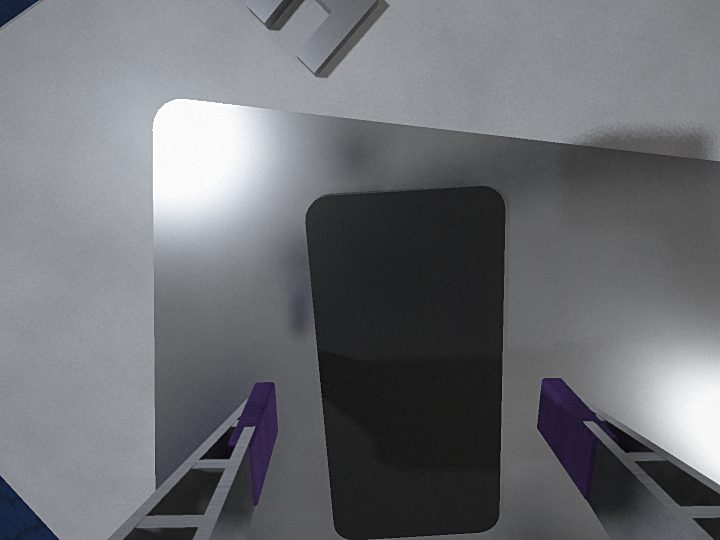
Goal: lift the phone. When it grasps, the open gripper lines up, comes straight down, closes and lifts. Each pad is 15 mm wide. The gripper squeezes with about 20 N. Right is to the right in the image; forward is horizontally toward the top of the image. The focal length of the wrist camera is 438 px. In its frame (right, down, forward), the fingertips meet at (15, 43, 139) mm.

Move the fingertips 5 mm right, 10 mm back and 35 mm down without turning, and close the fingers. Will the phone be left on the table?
No
